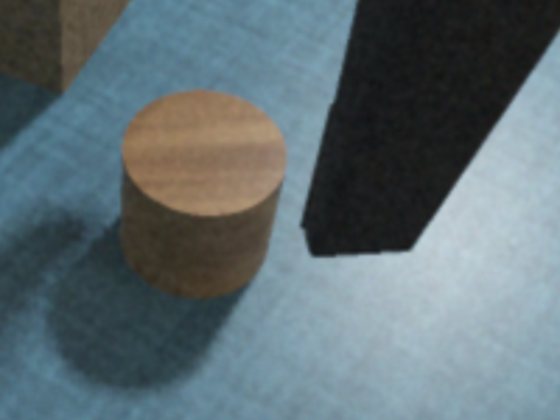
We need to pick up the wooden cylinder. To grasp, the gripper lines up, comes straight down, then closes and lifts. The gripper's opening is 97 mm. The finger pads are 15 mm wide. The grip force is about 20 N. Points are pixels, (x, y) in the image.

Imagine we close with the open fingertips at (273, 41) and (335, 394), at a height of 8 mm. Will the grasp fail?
Yes
